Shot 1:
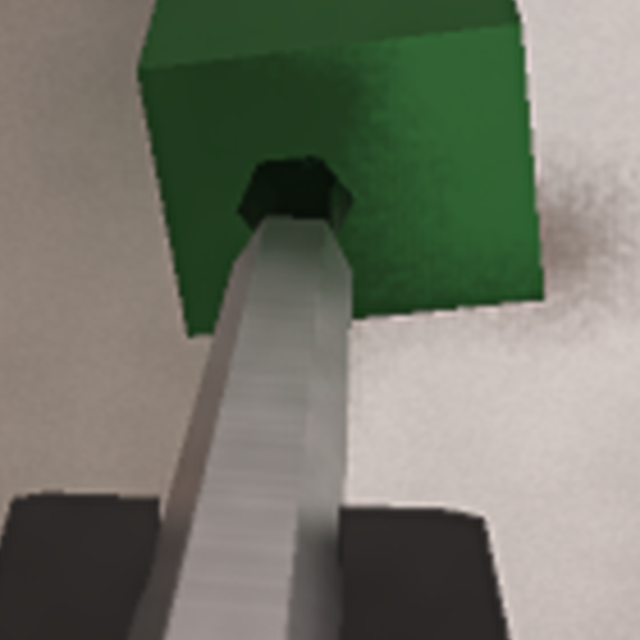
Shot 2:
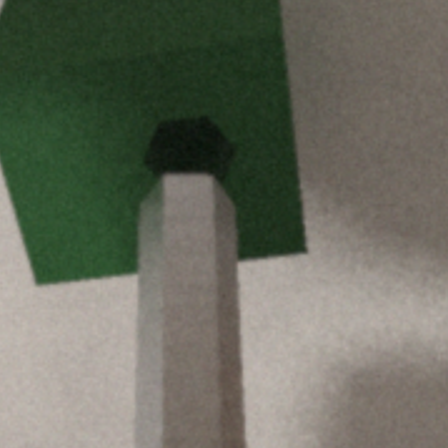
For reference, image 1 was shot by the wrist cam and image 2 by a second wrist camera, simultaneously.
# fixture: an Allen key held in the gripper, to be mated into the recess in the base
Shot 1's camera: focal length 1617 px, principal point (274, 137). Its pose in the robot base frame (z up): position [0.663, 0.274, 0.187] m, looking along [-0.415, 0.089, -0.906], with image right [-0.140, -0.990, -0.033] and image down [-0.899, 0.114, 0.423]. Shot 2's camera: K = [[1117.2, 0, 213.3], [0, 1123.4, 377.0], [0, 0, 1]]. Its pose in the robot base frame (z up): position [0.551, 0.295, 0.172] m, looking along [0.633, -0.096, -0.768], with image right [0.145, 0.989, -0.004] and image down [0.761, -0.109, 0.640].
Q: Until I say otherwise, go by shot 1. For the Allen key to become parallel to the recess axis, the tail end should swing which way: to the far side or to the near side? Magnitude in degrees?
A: 13° to the far side

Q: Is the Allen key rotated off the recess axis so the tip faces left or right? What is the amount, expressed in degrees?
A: 2° right

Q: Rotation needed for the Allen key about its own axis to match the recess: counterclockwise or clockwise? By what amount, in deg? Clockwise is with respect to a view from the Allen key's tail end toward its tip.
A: 11° counterclockwise
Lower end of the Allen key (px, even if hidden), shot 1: (293, 266)
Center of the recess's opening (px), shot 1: (295, 205)
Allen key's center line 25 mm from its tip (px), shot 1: (274, 385)
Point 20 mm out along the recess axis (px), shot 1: (289, 339)
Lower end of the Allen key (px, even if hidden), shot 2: (187, 202)
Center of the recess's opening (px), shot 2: (189, 156)
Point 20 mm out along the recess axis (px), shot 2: (185, 270)
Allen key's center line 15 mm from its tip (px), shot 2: (188, 326)
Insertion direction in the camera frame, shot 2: [0.00, -0.64, 0.77]
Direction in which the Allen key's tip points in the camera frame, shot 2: [-0.02, -0.80, 0.60]
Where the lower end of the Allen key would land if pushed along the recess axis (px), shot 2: (189, 153)
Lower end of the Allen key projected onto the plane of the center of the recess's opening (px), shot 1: (296, 208)

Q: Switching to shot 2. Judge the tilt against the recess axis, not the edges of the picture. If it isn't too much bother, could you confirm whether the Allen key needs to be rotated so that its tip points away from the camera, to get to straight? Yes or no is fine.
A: Yes

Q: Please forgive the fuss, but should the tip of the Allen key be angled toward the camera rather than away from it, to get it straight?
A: No
